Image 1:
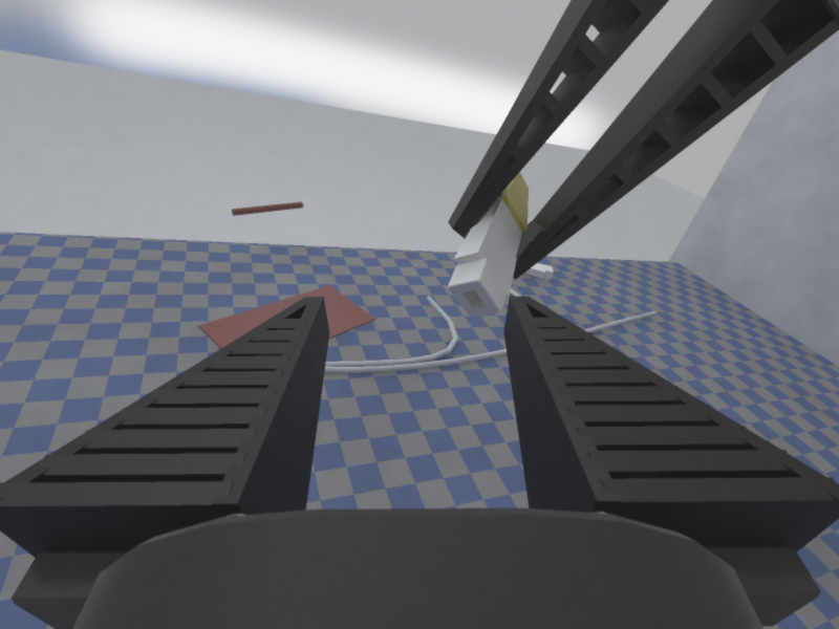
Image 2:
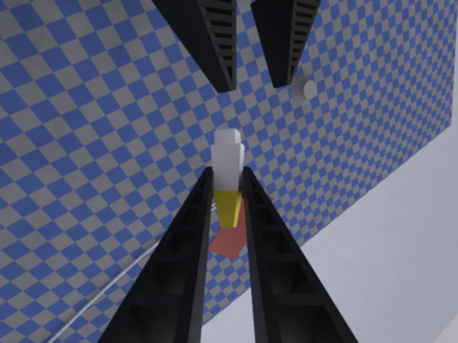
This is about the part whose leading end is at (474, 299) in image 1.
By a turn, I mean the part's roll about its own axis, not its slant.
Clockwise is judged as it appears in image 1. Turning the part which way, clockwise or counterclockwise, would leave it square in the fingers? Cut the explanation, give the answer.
Counterclockwise
